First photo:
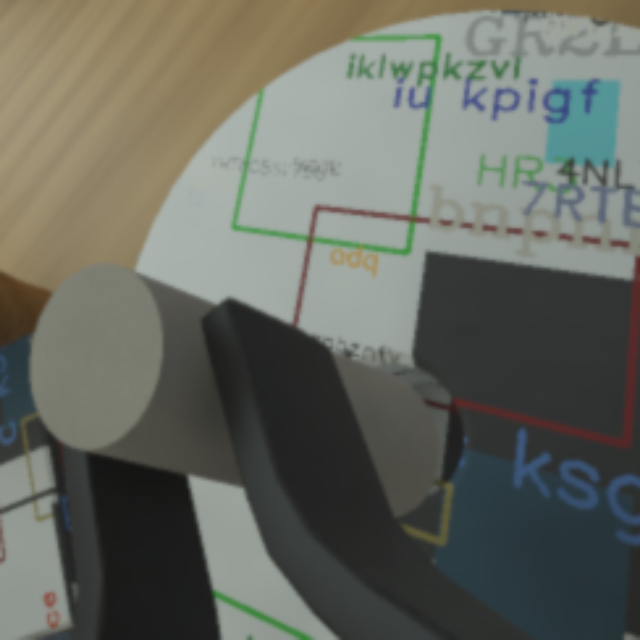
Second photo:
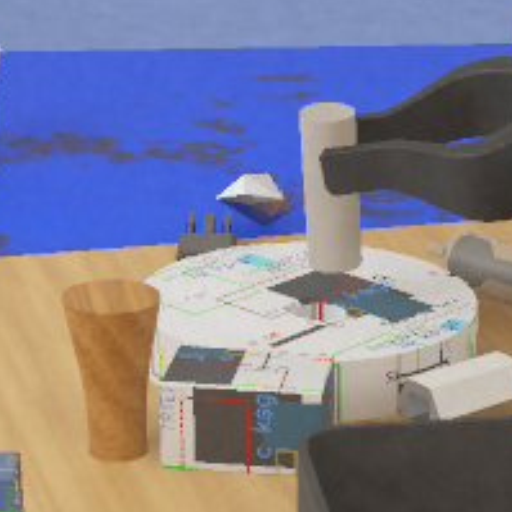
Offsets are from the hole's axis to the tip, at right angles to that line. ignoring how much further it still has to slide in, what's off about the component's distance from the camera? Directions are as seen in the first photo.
it's too close

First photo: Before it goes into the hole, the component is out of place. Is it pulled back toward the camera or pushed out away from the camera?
Pulled back

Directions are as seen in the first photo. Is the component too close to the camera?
Yes.

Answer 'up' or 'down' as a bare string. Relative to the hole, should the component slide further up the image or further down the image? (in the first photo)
up

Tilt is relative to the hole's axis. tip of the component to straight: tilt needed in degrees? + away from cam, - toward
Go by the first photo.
+5°

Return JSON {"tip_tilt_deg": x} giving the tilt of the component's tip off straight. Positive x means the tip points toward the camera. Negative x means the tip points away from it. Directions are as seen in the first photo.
{"tip_tilt_deg": 5}

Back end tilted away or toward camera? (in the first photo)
away
